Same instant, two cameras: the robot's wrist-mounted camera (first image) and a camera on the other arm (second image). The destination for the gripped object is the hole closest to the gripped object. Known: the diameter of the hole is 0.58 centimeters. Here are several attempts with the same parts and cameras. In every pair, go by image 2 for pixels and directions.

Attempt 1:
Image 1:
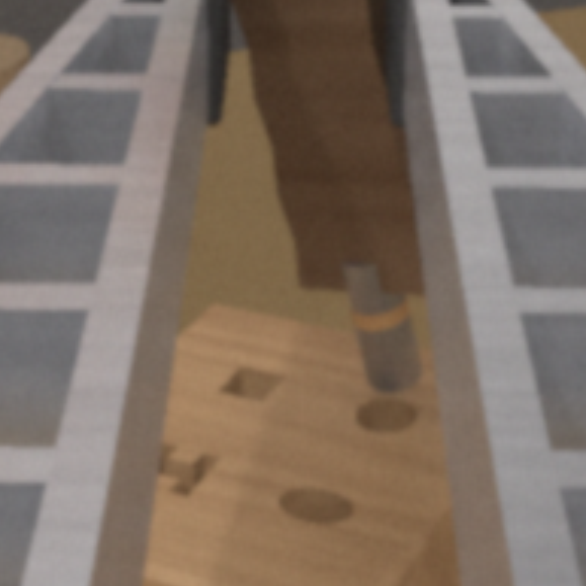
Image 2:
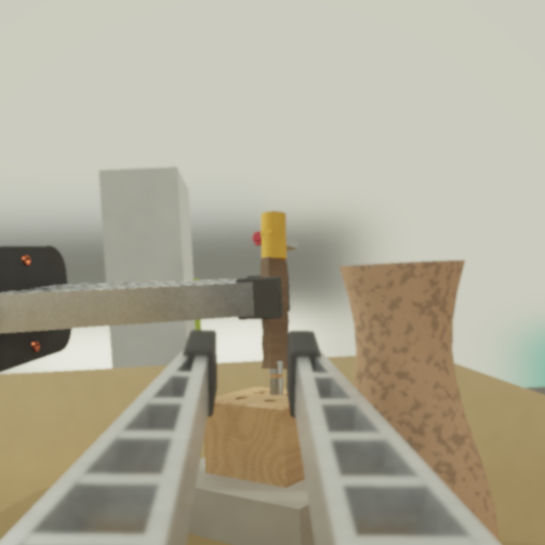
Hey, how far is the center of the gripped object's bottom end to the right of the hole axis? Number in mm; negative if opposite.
2
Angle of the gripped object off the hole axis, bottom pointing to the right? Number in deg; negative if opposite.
-2
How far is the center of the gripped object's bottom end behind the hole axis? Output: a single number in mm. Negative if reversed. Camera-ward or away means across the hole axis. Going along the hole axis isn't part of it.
-2

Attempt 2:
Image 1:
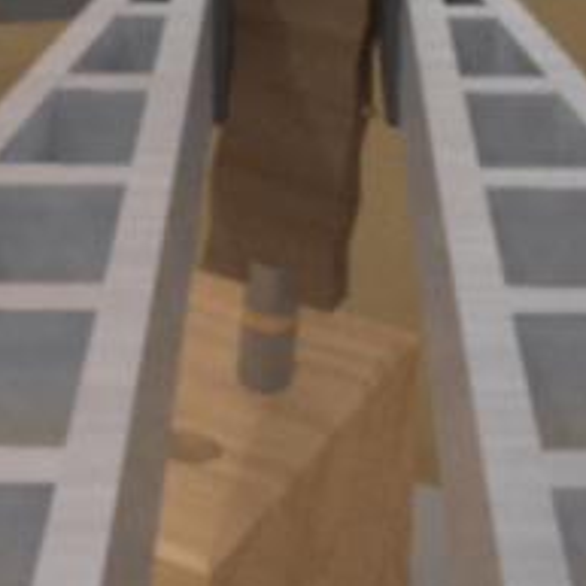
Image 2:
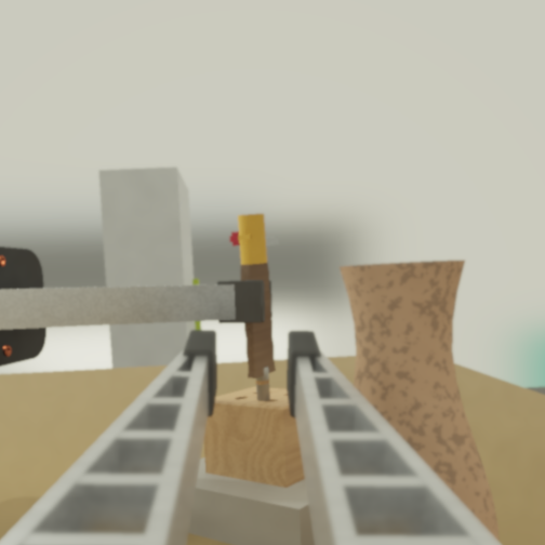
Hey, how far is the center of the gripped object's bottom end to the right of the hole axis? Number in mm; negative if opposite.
-3
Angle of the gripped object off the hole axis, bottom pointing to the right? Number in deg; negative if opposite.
1
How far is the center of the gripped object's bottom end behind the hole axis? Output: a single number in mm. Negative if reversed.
1

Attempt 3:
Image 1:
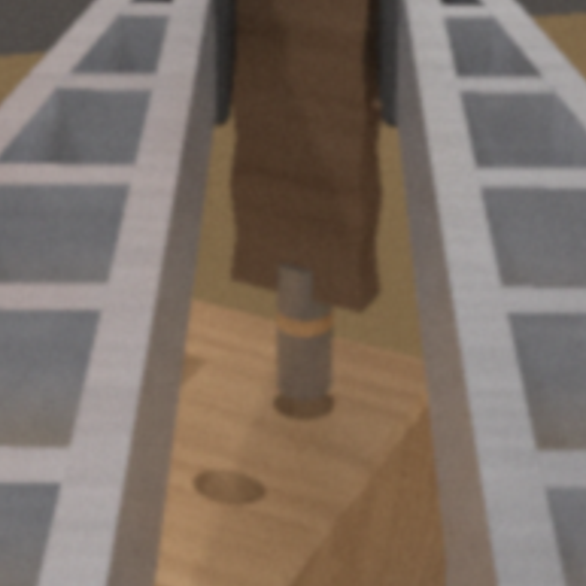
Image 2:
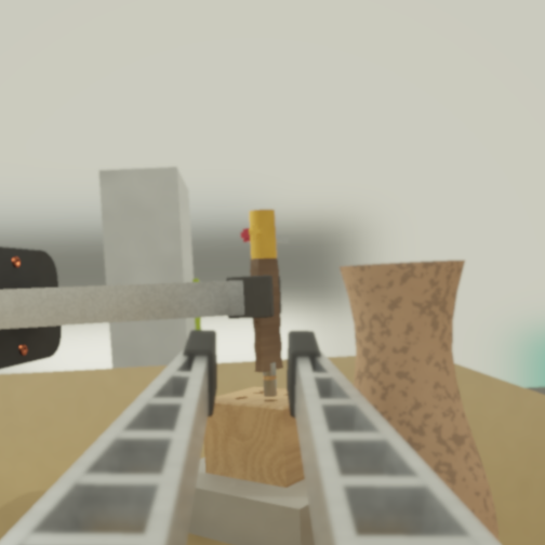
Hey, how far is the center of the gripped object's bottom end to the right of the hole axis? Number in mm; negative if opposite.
0
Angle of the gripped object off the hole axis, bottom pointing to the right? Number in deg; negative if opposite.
0
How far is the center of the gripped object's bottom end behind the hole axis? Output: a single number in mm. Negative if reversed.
0

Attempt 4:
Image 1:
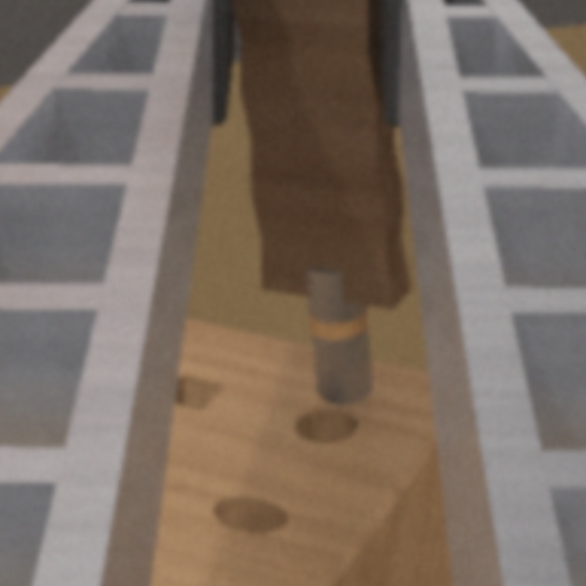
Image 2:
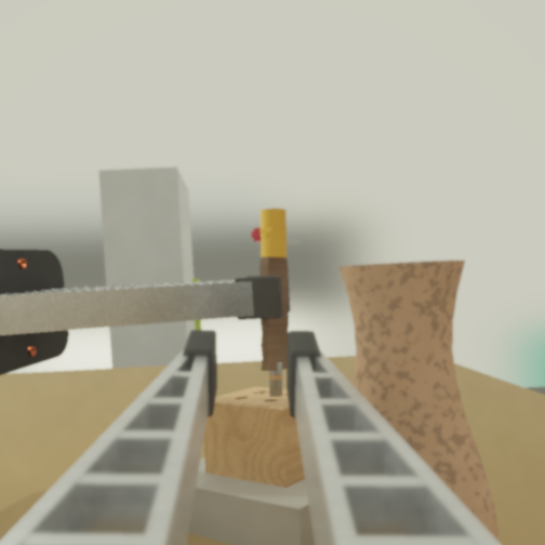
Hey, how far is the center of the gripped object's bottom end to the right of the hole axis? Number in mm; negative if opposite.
2
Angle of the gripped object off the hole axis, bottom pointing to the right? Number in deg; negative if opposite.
-2
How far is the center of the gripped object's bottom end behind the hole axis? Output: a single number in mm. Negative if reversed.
-2

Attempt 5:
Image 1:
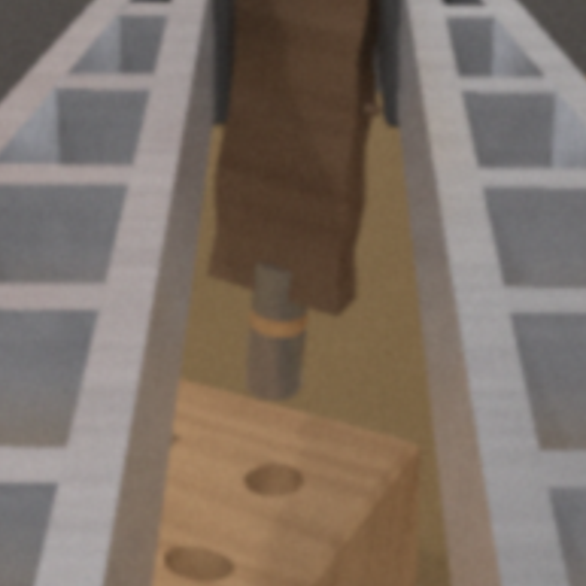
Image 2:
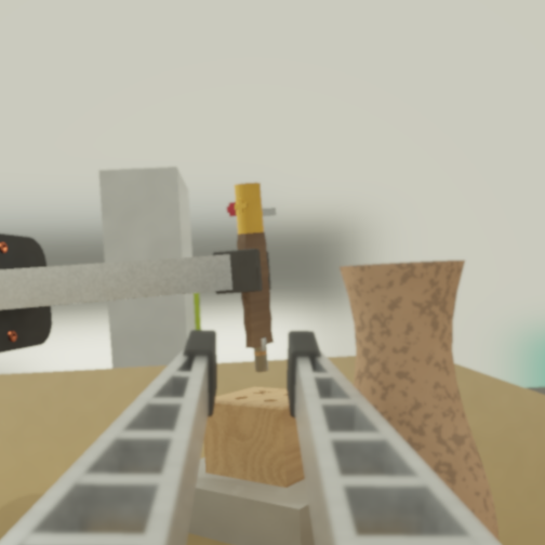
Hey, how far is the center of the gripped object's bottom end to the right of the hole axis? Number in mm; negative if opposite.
-3
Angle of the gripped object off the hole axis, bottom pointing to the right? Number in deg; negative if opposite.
2
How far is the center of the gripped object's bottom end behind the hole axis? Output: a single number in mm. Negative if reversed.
1
